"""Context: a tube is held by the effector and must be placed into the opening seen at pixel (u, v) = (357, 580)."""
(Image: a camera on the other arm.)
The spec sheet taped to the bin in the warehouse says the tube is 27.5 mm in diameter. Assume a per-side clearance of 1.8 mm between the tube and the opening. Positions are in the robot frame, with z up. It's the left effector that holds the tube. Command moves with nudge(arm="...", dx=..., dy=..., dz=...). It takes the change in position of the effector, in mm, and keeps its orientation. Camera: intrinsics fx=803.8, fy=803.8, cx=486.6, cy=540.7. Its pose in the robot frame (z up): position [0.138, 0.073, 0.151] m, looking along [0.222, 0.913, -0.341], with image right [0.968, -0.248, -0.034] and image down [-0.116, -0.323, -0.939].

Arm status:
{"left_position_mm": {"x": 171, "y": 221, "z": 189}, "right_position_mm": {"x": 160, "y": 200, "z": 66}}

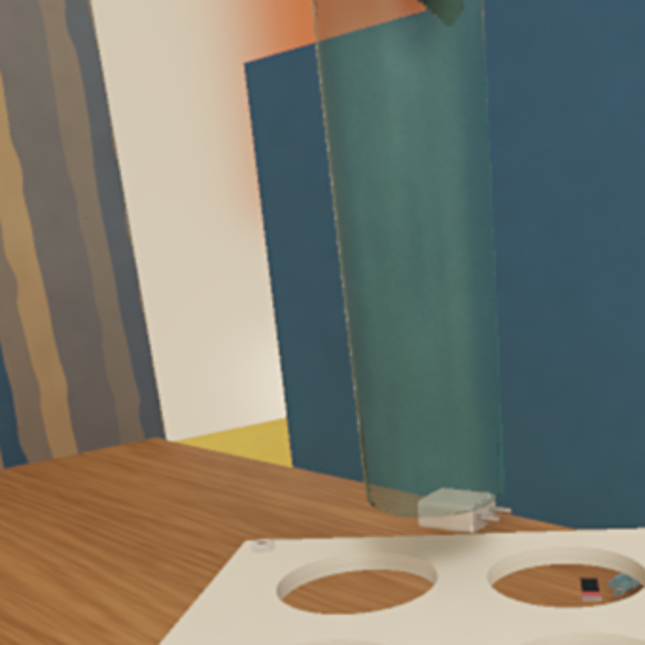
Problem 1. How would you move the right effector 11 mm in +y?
nudge(arm="right", dx=0, dy=11, dz=0)
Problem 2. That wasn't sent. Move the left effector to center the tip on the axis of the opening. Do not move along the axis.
nudge(arm="left", dx=-17, dy=-6, dz=0)
